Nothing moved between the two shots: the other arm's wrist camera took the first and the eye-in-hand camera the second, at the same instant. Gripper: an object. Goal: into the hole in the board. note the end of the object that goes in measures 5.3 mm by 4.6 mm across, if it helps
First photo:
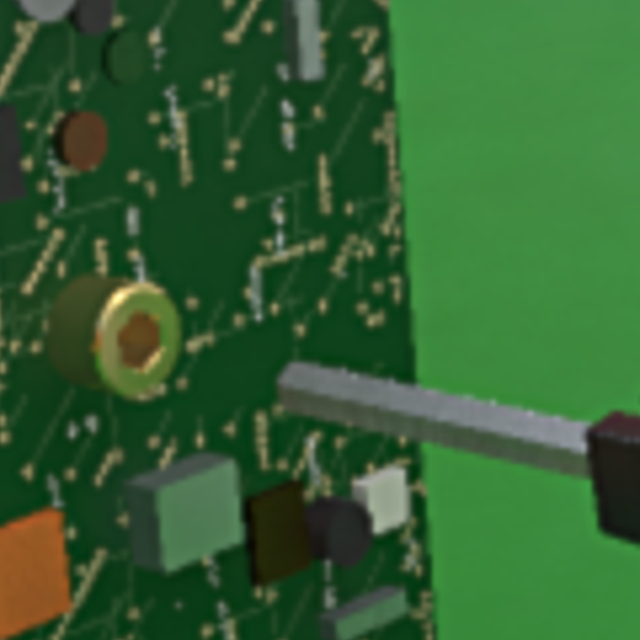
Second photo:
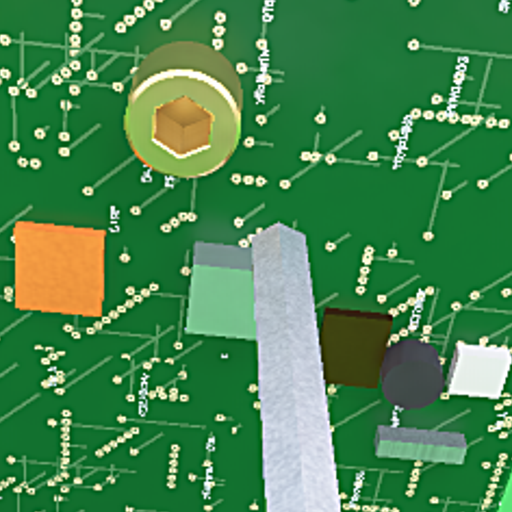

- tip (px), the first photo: (293,386)
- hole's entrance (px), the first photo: (140,341)
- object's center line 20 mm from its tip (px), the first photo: (454,422)
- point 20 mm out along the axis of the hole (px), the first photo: (288,375)
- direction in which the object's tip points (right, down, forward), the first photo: [-0.72, -0.17, 0.67]
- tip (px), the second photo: (278,247)
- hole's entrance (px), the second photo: (182,127)
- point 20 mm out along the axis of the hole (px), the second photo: (167,238)
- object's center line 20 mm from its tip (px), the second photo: (291,390)
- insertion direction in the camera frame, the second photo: [0.01, -0.61, 0.79]
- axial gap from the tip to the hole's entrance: 10.3 mm
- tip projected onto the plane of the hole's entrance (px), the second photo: (276,191)
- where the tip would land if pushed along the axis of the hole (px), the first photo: (219,369)

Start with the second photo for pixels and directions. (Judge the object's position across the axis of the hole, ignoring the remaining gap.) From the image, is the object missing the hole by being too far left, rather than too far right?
No

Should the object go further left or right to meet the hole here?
left

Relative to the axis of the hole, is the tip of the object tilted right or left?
left

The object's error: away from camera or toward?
Away from the camera.

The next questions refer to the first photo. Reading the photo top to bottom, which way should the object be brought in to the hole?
Toward the top

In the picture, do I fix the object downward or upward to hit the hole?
Fix it upward in the picture.
